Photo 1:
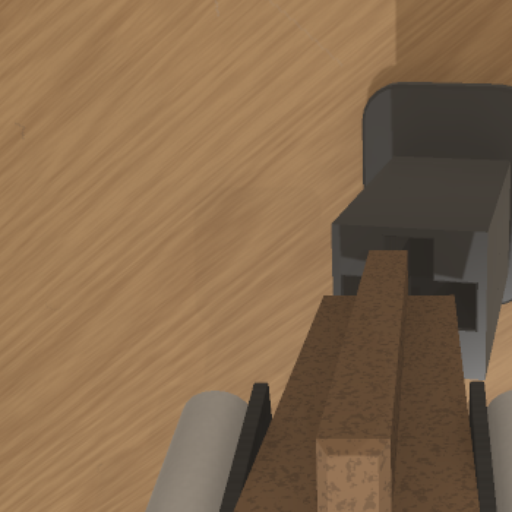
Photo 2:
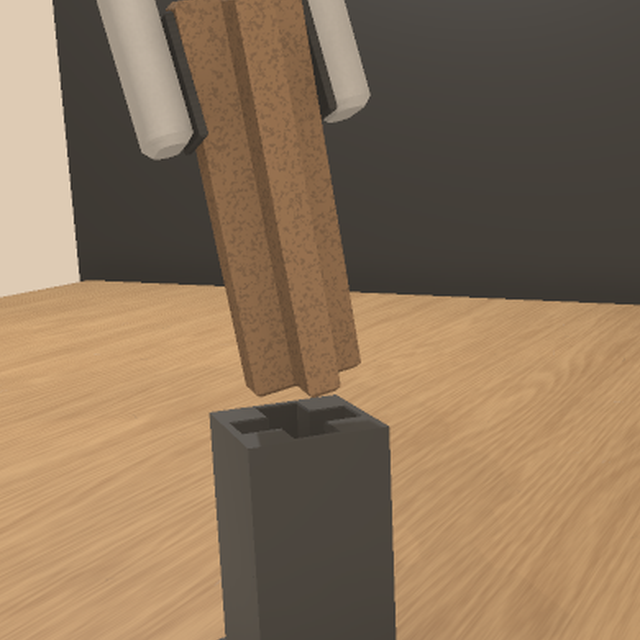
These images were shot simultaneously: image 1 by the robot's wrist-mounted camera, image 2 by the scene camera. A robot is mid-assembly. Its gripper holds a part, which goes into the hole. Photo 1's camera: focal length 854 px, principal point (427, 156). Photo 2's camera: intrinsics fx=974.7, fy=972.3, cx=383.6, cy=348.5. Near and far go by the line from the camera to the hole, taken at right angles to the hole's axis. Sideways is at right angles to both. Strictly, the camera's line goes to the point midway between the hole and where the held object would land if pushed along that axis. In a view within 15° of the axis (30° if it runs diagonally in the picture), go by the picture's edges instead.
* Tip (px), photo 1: (389, 312)
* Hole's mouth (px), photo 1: (408, 302)
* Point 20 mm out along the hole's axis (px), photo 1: (388, 343)
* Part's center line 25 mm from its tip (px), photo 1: (383, 356)
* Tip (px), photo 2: (304, 378)
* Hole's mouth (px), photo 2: (296, 419)
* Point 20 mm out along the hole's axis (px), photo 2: (291, 335)
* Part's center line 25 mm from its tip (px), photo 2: (285, 276)
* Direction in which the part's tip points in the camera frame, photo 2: [0.14, 0.92, 0.36]
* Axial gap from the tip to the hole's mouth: 10 mm
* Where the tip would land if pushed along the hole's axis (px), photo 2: (306, 419)
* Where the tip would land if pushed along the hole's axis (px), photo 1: (399, 293)

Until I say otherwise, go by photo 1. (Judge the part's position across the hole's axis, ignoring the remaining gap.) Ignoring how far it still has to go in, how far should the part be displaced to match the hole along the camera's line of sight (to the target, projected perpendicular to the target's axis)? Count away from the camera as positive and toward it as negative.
+1 mm

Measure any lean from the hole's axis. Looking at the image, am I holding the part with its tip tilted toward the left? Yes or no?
Yes

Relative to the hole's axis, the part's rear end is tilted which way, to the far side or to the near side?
Near side

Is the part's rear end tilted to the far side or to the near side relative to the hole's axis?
Near side

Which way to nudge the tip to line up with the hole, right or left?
Right

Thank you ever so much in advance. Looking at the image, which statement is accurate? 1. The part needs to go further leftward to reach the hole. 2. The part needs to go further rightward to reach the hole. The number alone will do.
2

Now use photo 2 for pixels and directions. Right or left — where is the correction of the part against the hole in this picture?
Left

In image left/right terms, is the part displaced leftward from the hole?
No

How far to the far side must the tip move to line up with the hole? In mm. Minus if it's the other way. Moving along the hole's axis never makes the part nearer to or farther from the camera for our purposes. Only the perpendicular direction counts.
+1

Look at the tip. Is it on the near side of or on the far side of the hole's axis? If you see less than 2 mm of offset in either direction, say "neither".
neither
